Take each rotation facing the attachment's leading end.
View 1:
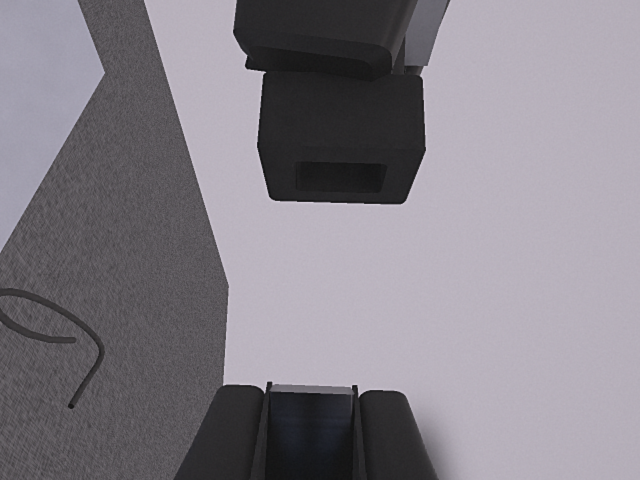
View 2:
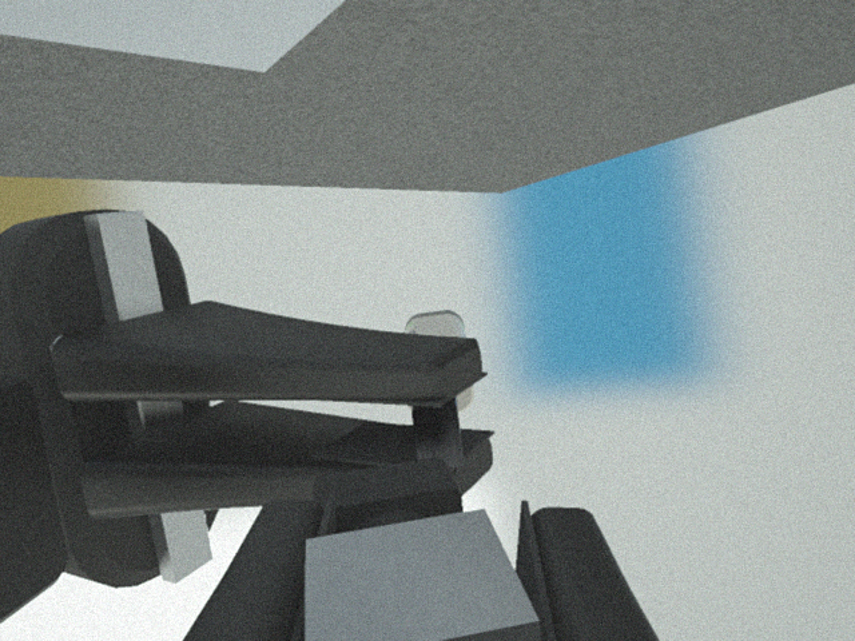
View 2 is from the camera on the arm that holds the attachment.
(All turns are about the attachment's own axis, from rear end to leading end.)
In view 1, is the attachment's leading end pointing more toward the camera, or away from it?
toward

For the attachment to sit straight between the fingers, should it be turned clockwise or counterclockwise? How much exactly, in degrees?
counterclockwise, 7.7°
